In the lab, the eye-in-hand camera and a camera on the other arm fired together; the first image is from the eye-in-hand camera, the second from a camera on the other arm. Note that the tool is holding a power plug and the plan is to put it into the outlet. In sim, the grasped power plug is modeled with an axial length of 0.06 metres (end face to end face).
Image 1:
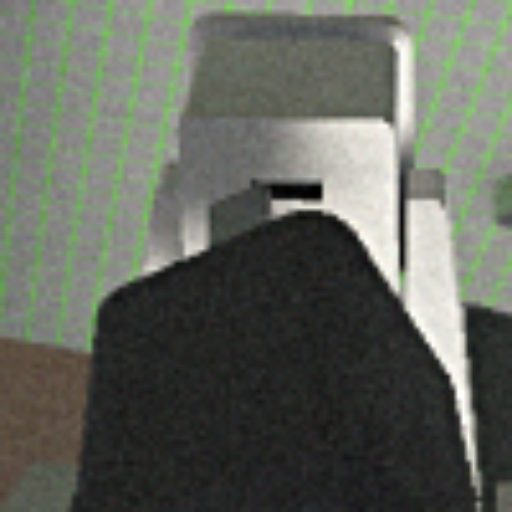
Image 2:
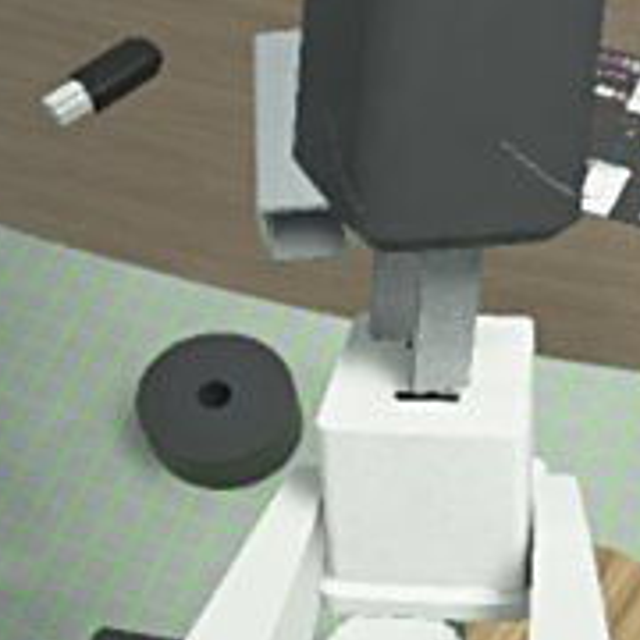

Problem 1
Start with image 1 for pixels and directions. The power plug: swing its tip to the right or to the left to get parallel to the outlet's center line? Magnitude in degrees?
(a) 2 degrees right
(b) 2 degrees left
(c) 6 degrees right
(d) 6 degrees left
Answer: c
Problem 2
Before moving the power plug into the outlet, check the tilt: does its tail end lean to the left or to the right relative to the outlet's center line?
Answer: right
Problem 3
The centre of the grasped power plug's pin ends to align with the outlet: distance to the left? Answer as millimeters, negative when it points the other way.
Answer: -2
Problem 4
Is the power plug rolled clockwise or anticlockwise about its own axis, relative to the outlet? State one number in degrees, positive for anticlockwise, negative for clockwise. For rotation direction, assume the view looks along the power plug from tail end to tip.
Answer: 27
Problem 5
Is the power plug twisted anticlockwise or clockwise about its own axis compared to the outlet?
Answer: anticlockwise
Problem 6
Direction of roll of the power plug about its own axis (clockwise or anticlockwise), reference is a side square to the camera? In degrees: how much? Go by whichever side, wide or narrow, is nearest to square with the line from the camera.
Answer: 26 degrees anticlockwise
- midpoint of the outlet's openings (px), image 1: [288, 246]
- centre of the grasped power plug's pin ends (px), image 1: [270, 246]
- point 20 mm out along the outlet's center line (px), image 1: [273, 352]
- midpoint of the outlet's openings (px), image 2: [432, 370]
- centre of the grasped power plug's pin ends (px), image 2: [417, 363]
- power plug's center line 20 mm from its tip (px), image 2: [431, 198]
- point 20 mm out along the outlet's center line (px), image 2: [427, 204]
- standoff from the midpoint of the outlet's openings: 1 mm
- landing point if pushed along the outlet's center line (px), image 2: [417, 368]
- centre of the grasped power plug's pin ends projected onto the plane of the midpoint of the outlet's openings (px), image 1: [271, 243]
